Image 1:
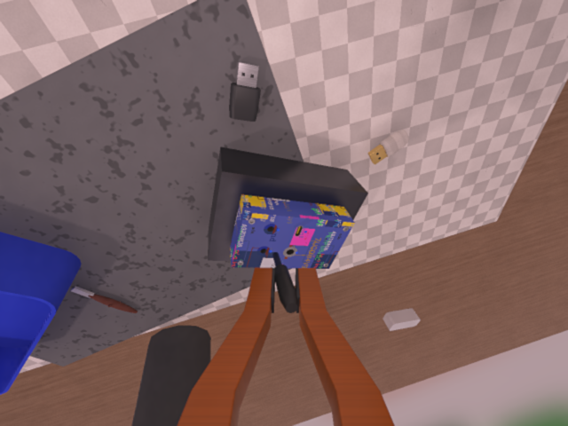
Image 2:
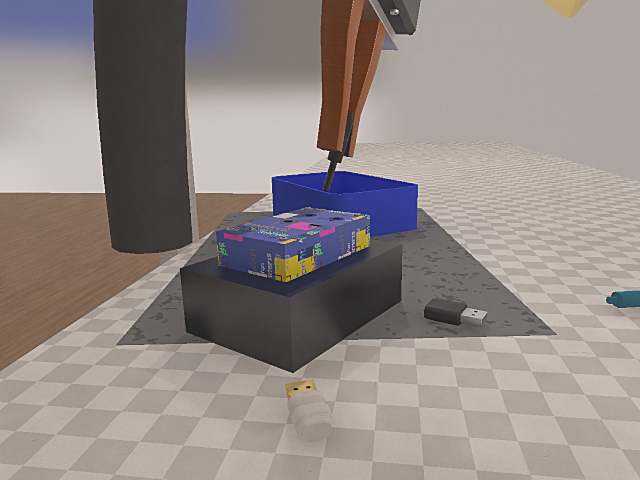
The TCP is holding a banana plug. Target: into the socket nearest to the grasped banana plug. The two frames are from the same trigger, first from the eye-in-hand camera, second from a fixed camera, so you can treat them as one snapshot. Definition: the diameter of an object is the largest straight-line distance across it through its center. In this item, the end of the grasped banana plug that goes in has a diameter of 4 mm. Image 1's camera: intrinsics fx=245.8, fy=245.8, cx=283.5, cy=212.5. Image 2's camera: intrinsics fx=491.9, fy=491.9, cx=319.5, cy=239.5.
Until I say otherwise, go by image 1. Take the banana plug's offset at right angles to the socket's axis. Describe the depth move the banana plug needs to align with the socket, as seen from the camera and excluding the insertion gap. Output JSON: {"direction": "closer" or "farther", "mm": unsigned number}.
{"direction": "closer", "mm": 6.1}
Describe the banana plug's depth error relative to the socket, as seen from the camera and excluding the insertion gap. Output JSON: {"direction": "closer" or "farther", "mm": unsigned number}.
{"direction": "farther", "mm": 6.1}
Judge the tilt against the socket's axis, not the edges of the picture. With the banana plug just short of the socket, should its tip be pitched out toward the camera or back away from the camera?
Out toward the camera
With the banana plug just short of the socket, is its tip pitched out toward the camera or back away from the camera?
Back away from the camera
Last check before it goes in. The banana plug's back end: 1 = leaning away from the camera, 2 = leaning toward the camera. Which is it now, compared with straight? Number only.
2
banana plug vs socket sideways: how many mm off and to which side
1.3 mm, left
